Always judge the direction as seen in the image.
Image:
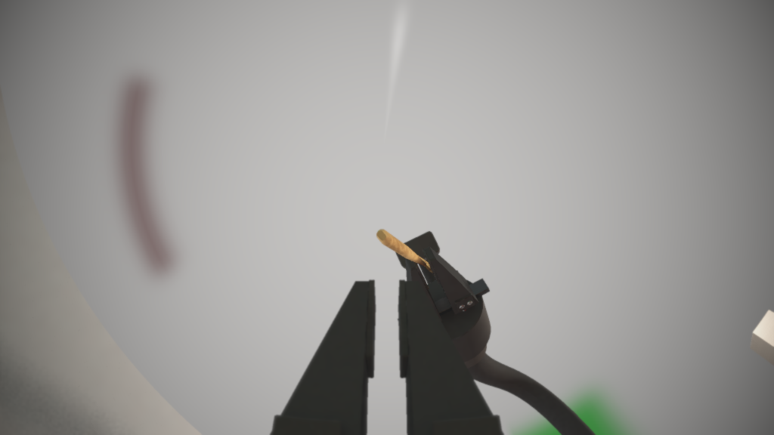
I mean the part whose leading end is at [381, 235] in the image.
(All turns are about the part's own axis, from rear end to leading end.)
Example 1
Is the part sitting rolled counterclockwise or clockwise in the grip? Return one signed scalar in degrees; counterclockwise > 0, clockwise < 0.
+16
